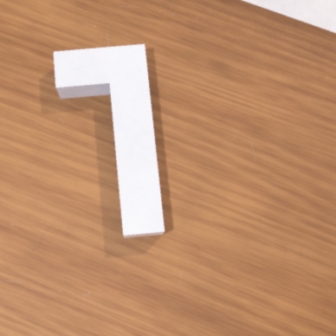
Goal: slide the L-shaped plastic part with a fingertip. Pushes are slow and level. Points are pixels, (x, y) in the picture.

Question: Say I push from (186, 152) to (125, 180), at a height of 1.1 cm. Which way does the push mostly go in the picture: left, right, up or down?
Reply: left

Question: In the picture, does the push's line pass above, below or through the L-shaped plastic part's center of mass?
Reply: Below it

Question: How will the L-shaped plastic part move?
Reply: It slides, and turns clockwise by about 25° (seen from above).
